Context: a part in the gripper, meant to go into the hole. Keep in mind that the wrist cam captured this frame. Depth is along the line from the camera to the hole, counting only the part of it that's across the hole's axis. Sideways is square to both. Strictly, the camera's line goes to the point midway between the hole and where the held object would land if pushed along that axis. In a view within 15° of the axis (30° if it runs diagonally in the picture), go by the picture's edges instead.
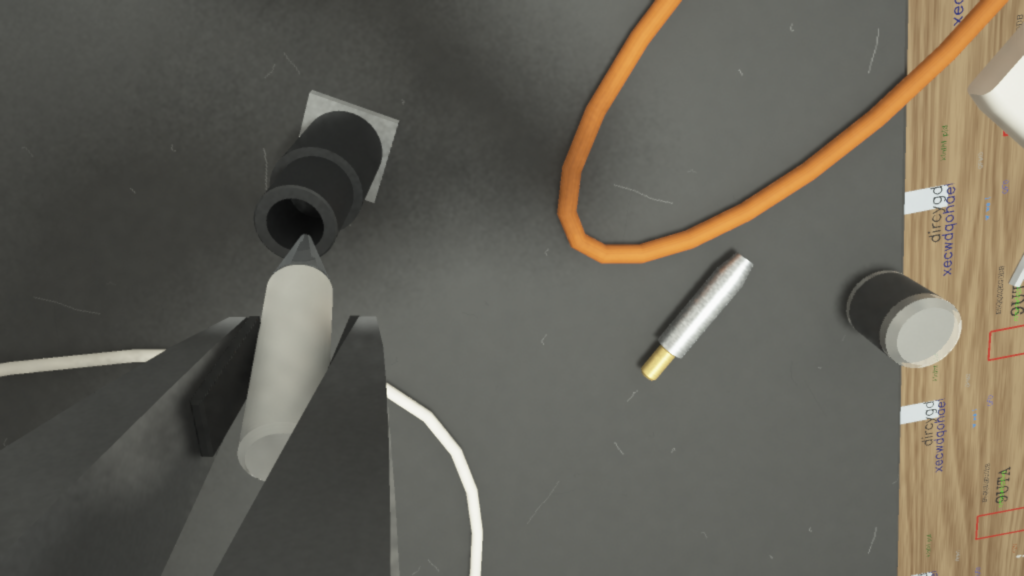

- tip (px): (305, 239)
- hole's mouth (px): (295, 225)
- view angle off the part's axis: 29°
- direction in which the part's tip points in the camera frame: [-0.18, -0.54, 0.82]
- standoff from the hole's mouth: 3.7 mm
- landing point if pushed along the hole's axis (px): (309, 231)
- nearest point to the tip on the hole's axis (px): (290, 232)

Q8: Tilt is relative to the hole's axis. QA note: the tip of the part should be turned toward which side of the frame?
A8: Right

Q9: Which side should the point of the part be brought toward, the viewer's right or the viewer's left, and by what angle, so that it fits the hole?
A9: The viewer's right, 11°
